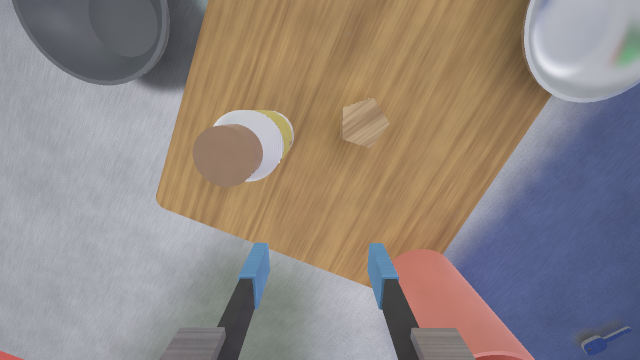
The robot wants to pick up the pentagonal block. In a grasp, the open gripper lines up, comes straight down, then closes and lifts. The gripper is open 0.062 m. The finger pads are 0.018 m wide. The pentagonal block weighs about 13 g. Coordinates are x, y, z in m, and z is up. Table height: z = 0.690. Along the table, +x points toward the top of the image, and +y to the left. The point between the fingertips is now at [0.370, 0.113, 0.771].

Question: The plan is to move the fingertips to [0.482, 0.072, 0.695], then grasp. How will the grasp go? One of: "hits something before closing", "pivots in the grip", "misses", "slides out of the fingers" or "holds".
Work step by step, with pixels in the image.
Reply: Open fingertips: [330, 80] and [407, 80]
Their height above the table: 0.005 m
Way in: clear.
Between the pads: nothing. They close 0.005 m to the side of it.
Answer: misses
